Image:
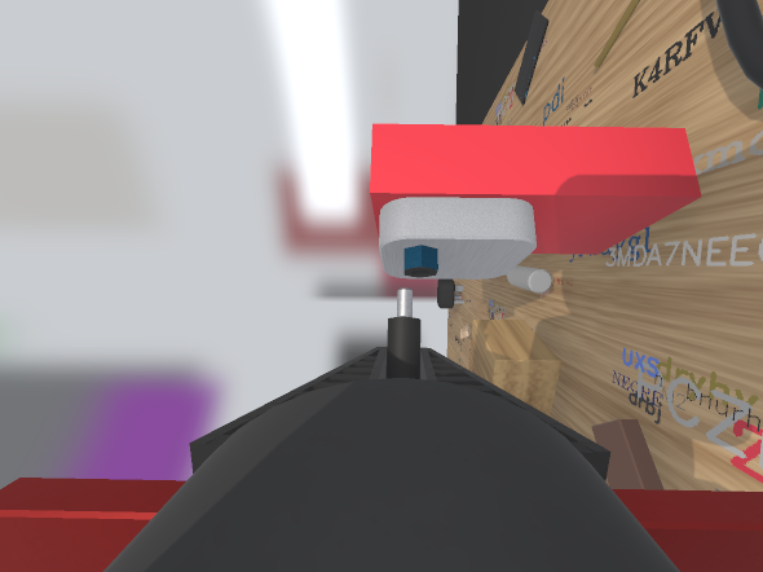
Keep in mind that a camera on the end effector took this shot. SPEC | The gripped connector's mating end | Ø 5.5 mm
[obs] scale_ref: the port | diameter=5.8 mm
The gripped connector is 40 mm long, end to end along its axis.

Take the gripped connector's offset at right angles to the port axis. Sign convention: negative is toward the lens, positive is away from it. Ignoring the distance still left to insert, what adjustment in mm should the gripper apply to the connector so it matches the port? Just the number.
-9.3

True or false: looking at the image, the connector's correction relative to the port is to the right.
True

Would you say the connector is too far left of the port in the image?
Yes

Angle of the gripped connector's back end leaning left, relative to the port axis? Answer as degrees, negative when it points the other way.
1

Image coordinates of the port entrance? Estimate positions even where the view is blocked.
[420, 272]

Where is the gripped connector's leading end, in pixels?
[405, 289]

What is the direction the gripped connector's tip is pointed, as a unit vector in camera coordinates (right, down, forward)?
[0.02, -0.97, 0.22]

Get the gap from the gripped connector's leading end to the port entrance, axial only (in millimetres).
3.3 mm

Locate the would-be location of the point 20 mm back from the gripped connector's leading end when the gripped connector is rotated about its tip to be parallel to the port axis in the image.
[404, 345]

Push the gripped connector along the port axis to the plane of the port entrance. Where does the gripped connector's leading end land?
[405, 280]

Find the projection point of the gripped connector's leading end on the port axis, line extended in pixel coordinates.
[420, 282]
